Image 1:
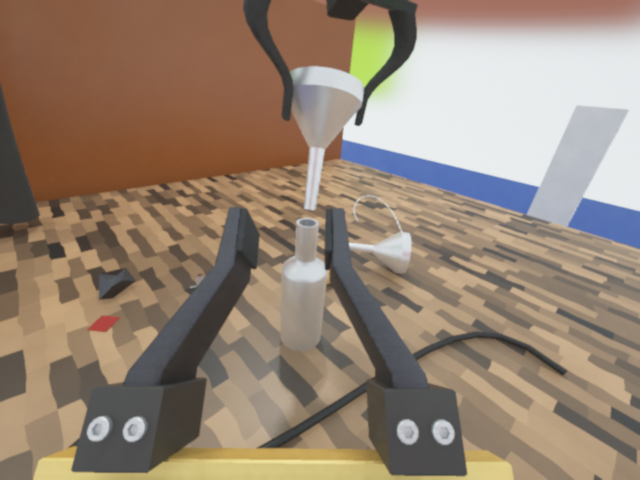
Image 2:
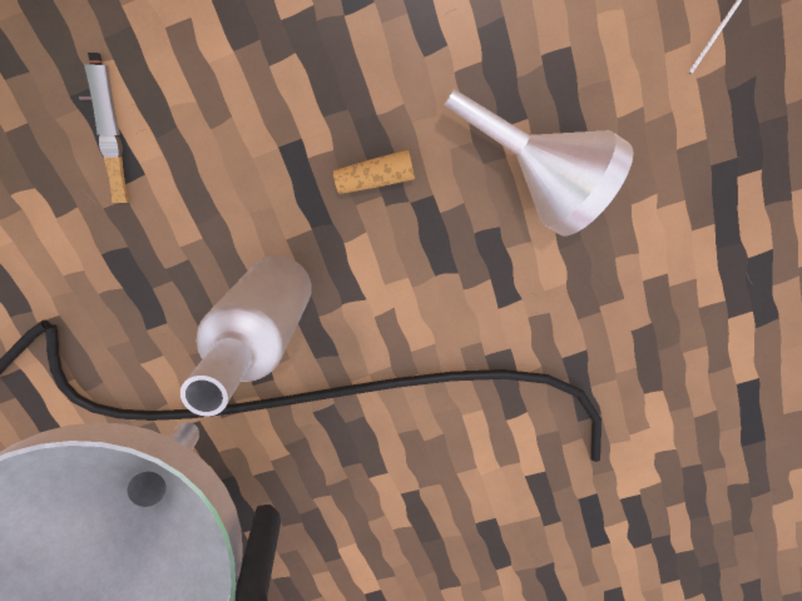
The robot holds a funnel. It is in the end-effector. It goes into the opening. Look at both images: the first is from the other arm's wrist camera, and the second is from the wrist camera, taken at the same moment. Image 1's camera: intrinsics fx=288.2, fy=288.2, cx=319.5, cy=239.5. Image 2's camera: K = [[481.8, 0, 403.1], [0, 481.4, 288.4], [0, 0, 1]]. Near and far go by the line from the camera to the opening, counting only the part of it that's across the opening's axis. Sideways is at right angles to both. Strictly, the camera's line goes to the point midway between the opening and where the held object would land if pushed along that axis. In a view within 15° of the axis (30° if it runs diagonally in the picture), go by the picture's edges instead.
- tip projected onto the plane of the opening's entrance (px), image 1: (308, 226)
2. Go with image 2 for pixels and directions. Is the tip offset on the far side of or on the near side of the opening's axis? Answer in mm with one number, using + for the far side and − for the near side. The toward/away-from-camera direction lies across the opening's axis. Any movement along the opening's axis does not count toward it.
6.2
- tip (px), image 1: (309, 209)
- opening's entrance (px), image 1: (307, 222)
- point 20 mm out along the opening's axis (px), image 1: (309, 197)
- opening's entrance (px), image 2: (204, 396)
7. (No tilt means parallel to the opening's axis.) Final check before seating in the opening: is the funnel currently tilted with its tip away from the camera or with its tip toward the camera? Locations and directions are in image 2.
It is tilted with its tip 21.0° away from the camera.
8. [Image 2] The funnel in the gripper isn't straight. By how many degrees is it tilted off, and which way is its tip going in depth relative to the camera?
21.0°, tip away from the camera
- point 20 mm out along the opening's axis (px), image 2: (180, 430)
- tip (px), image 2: (186, 434)
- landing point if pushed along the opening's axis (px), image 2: (201, 411)
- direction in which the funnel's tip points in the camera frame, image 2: [-0.21, -0.03, 0.98]
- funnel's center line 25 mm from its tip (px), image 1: (313, 173)
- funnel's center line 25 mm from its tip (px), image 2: (165, 463)
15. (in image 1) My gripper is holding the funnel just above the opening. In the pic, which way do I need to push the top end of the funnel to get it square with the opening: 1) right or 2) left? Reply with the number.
2
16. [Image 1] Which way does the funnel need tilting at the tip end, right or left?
Right
